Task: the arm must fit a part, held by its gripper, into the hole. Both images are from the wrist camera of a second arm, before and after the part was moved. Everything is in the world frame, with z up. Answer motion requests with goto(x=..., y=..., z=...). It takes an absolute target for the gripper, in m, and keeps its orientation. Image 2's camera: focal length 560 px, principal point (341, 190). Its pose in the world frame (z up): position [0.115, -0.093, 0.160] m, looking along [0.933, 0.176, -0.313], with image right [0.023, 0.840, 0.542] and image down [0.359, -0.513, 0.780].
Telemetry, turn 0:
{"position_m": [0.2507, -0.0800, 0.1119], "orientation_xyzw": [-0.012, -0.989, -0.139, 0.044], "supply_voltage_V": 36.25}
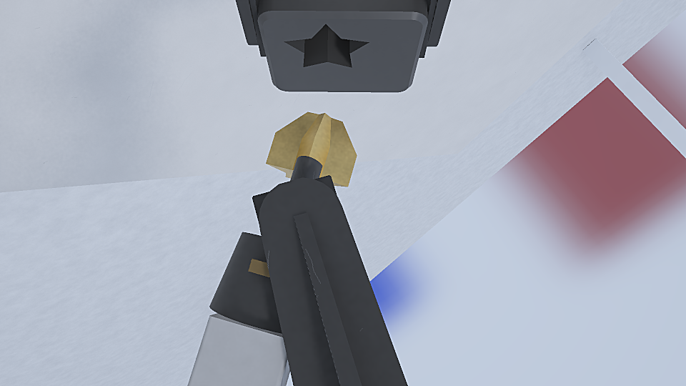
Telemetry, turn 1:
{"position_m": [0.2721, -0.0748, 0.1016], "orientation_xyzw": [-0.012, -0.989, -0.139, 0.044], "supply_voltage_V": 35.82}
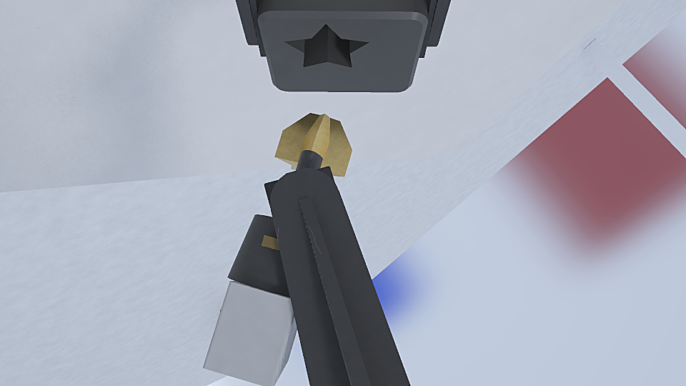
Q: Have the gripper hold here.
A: goto(x=0.2721, y=-0.0748, z=0.1016)
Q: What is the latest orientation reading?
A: [-0.012, -0.989, -0.139, 0.044]
